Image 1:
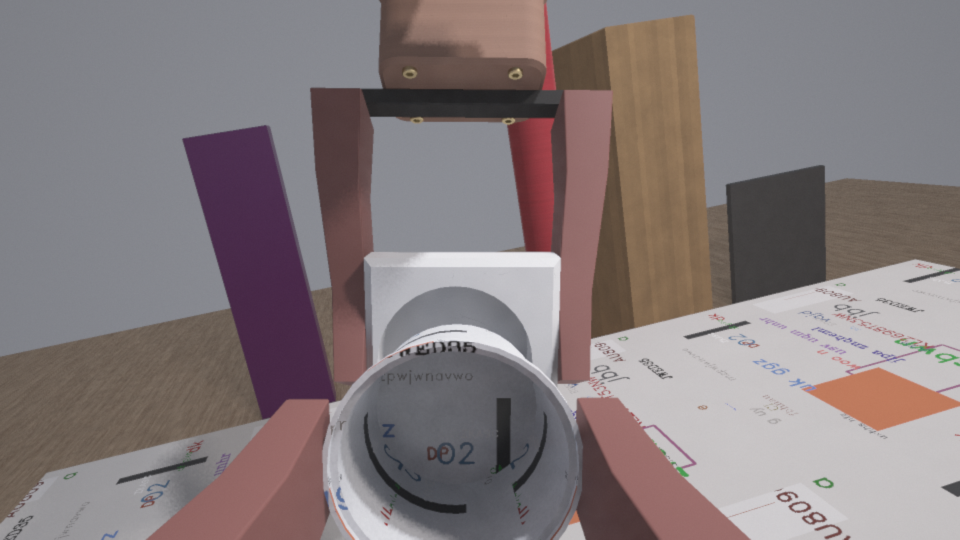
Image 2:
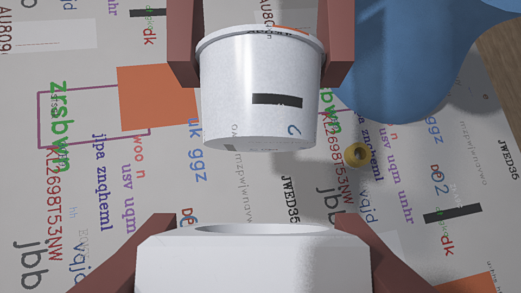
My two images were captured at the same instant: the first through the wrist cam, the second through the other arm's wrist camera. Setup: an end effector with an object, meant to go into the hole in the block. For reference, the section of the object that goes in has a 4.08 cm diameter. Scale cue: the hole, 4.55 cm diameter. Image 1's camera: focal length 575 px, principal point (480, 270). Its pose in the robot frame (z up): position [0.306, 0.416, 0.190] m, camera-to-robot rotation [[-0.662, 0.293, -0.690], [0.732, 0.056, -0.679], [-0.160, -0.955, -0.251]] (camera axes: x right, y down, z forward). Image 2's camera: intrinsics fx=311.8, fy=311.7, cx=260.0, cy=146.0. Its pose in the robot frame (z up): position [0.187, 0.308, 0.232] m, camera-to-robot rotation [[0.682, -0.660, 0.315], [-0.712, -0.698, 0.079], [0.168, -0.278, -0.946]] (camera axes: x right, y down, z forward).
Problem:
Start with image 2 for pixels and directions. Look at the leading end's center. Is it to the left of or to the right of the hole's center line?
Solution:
Left
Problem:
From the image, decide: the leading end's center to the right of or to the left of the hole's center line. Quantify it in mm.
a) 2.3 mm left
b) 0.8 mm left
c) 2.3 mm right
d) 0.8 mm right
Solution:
b
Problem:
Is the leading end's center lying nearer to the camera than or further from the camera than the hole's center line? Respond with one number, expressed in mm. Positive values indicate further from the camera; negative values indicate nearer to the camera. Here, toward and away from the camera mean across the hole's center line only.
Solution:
1.8
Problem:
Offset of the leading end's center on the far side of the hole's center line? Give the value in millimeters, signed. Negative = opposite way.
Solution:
1.8
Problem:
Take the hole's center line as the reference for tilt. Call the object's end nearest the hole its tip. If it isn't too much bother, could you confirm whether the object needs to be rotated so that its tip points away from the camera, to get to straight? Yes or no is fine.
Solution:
No
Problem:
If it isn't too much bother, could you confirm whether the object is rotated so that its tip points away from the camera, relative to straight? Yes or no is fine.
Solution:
Yes
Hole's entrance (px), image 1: (455, 362)
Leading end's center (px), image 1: (456, 406)
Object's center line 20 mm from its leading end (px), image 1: (455, 439)
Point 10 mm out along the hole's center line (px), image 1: (454, 373)
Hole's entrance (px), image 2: (261, 227)
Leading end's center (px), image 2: (259, 145)
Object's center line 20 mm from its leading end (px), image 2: (260, 93)
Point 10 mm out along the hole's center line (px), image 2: (261, 198)
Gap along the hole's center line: 29.1 mm
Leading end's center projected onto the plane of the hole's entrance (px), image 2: (259, 227)
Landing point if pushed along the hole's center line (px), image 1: (457, 368)
